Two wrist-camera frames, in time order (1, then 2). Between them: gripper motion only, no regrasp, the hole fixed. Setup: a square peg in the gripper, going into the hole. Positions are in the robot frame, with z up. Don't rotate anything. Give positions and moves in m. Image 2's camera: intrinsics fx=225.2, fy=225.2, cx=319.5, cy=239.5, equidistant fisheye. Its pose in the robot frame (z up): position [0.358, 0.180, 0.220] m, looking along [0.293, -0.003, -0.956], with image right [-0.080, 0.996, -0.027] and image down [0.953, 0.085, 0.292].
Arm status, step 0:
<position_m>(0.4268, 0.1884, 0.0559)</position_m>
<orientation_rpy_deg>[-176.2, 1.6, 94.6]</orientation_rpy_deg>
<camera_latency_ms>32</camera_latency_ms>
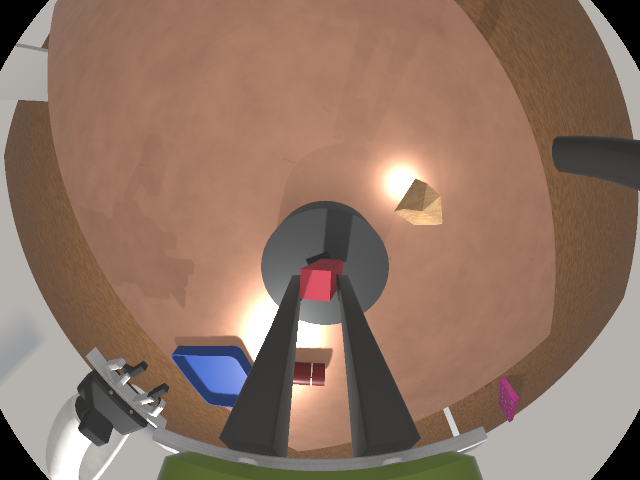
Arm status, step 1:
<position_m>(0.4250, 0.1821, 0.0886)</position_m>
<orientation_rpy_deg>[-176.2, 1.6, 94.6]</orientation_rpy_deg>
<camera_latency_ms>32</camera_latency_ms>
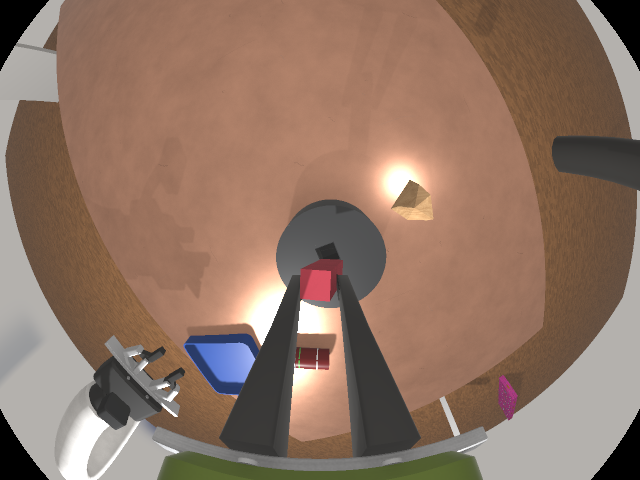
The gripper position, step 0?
(0.4268, 0.1884, 0.0559)
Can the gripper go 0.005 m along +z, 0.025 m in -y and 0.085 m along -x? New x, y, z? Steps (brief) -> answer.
Now at (0.4250, 0.1821, 0.0886)
Move by (-0.0850, -0.0250, 0.0050)
x: 0.4250 - 0.0850 = 0.3400
y: 0.1821 - 0.0250 = 0.1571
z: 0.0886 + 0.0050 = 0.0936
=> (0.3400, 0.1571, 0.0936)
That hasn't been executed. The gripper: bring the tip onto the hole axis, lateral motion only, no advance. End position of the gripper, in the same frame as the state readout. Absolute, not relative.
(0.4265, 0.1793, 0.0886)
